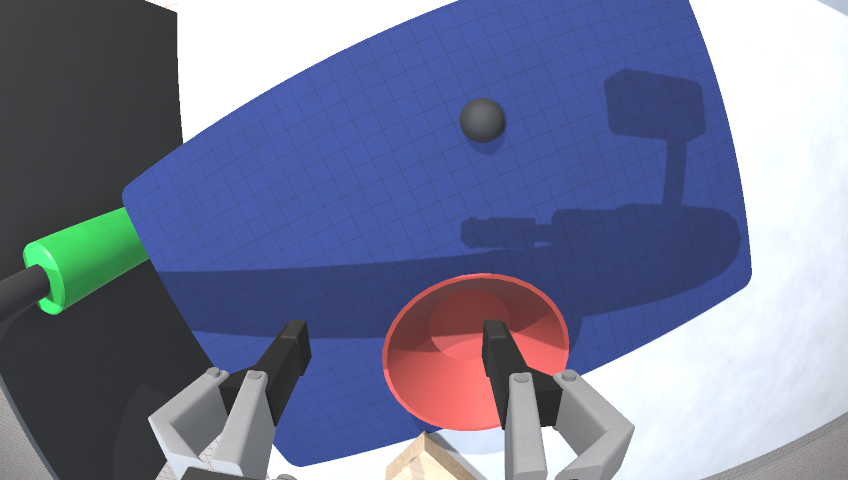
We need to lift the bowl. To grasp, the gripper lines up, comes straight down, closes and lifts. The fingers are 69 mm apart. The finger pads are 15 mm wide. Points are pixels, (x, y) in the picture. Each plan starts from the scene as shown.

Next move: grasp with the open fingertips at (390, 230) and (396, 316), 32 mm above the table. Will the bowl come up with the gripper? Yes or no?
No

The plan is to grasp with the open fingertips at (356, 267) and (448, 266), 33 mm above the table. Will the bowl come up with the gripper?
No
